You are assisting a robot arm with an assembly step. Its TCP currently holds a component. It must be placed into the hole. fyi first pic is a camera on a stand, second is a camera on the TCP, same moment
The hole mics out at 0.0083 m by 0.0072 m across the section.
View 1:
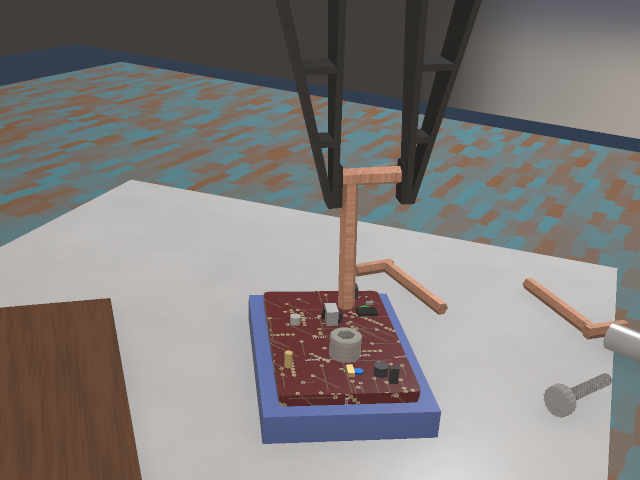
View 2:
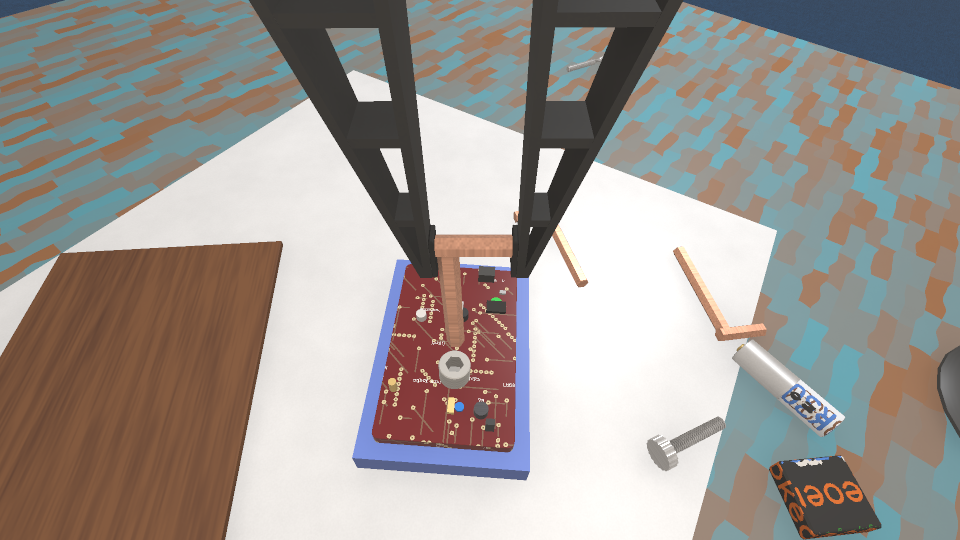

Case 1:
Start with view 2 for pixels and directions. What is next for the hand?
Tilt the component's tail end 3° to the right, pivoting on its tip. Roll it 3° clockwise, as seen from its tail end. Move the component 0.6 mm to the left and 5.0 mm toward the viewer. Then push it straight in.
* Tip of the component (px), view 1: [346, 306]
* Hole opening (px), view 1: [346, 334]
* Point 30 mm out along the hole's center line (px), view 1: [350, 273]
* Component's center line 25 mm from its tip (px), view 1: [347, 255]
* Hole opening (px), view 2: [454, 364]
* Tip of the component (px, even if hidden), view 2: [455, 341]
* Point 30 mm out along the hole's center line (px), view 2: [454, 327]
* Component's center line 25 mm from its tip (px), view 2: [452, 307]
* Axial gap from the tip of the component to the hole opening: 11.4 mm
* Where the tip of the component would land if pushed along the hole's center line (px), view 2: [455, 354]
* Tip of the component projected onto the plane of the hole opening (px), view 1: [344, 329]
